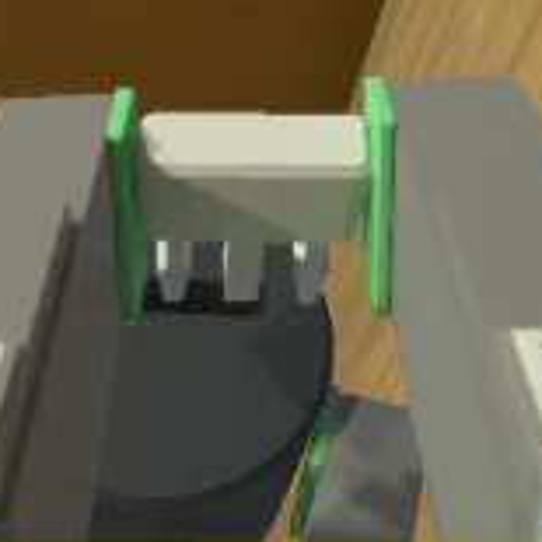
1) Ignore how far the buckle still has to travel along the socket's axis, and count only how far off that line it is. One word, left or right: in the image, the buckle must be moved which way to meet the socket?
left
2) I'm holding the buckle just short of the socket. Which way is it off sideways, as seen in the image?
Right.
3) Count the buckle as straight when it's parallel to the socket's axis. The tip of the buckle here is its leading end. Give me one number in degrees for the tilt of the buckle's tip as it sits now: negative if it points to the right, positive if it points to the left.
-3°
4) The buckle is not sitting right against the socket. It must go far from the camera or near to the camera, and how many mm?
Far from the camera, by 8.4 mm.
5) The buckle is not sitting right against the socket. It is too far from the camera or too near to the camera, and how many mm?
Too near to the camera, by 8.4 mm.
